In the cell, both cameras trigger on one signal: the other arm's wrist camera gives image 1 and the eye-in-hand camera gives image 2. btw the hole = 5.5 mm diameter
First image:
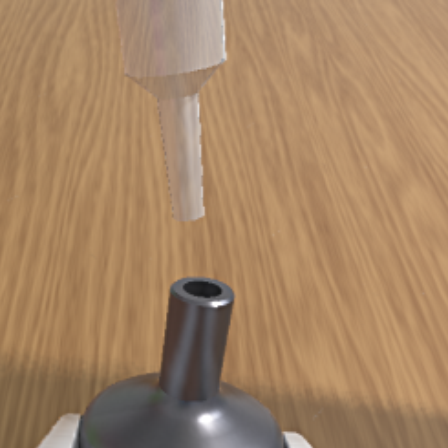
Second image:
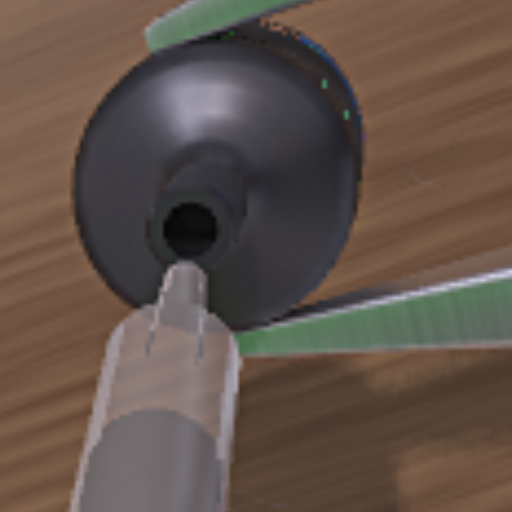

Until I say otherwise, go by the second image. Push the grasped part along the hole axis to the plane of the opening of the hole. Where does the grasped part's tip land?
(195, 261)
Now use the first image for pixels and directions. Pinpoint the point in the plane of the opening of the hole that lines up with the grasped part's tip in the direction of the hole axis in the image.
(179, 285)
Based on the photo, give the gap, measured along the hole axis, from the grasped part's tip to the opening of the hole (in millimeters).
9.7 mm
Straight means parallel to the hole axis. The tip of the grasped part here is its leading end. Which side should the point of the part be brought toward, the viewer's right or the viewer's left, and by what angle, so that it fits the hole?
The viewer's left, 12°
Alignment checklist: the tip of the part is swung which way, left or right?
right
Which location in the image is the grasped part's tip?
(188, 216)
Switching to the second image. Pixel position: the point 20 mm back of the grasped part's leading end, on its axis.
(169, 377)
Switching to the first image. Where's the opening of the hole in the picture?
(202, 289)
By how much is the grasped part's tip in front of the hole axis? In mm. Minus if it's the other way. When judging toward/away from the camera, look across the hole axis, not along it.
-0.1
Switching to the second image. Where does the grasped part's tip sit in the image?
(185, 281)
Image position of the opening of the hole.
(190, 230)
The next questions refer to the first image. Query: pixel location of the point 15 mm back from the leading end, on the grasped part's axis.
(176, 89)
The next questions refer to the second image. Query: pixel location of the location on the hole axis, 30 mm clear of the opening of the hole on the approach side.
(153, 294)
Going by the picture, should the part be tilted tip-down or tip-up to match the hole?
tip-down
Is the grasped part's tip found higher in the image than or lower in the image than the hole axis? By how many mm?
lower, 3.1 mm
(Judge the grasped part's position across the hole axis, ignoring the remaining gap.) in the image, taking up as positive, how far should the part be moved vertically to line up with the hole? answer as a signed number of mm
+3.1 mm
